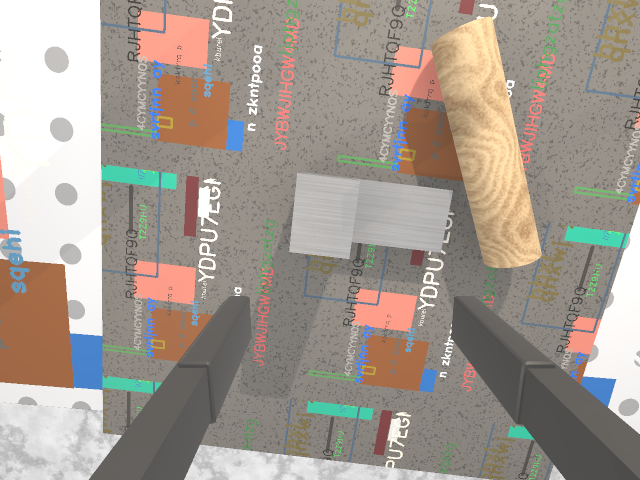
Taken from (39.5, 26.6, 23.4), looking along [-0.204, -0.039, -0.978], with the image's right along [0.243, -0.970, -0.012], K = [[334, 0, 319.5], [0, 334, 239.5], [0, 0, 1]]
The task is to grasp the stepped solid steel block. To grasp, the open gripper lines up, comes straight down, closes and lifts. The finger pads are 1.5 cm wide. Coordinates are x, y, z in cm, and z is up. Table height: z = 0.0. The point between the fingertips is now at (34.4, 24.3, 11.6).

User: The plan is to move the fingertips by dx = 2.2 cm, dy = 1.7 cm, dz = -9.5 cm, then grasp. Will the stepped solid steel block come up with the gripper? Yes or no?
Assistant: Yes

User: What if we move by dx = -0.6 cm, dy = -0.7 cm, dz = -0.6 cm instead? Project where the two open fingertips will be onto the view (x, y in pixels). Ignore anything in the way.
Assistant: (269, 327) and (459, 327)

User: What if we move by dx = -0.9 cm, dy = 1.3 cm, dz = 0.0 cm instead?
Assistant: (213, 331) and (411, 330)

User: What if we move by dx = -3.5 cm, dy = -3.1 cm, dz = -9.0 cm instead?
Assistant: (314, 316) and (428, 316)

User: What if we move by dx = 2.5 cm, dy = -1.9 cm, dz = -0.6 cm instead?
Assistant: (315, 264) and (514, 263)

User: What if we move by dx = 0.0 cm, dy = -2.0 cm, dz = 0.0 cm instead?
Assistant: (301, 329) and (501, 329)

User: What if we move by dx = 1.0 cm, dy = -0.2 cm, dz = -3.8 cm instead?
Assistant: (276, 267) and (433, 266)

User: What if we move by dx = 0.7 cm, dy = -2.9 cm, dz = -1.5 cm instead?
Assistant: (329, 304) and (510, 304)
